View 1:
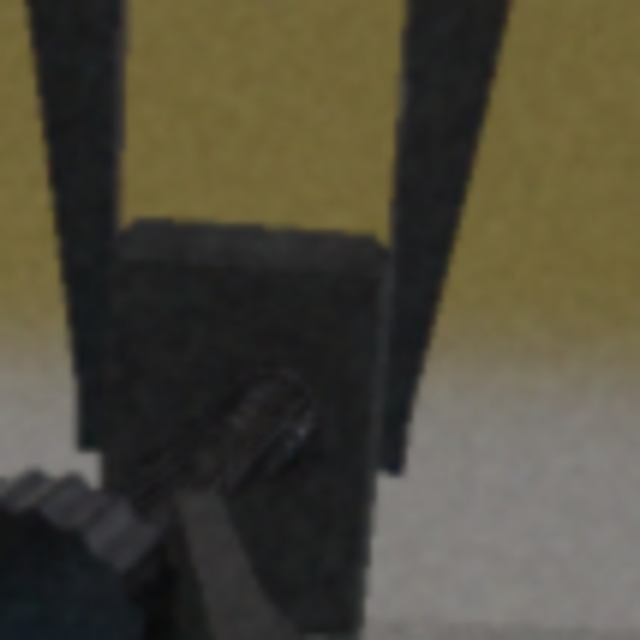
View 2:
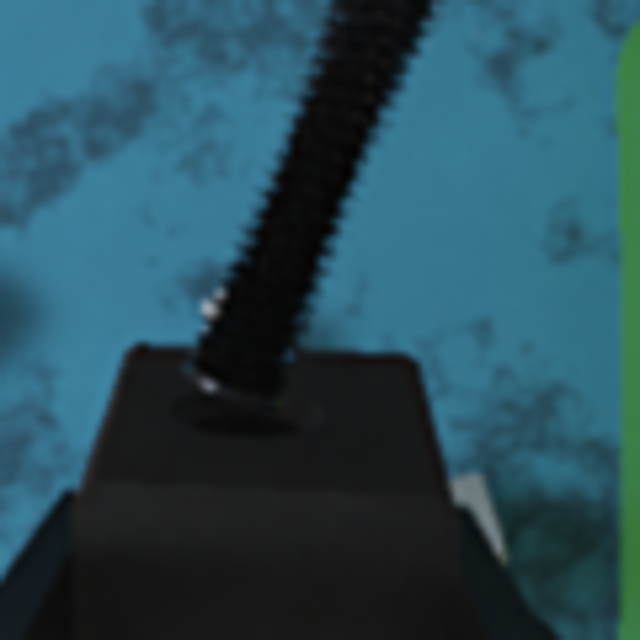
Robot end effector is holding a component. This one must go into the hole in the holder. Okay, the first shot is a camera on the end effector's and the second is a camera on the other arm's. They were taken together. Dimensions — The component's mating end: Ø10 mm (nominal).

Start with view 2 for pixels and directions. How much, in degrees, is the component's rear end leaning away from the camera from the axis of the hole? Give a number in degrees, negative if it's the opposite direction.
10
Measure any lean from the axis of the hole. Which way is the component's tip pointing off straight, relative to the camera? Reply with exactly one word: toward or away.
toward
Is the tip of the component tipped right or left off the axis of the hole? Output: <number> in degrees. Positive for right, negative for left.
-19
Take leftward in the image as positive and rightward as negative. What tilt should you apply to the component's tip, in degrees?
-19°
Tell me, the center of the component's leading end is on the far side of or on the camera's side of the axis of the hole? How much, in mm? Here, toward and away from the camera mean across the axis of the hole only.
4.7 mm to the camera's side
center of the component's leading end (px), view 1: (275, 407)
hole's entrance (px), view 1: (259, 442)
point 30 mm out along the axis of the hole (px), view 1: (256, 504)
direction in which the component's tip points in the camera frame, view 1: [0.48, -0.40, 0.78]
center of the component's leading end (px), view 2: (230, 390)
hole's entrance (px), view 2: (246, 411)
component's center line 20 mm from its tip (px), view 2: (311, 185)
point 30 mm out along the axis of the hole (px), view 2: (257, 94)
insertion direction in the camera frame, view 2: [-0.02, 0.90, 0.43]
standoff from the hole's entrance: 3.5 mm
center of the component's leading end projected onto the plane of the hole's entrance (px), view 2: (229, 427)
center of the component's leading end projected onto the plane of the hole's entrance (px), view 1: (275, 401)
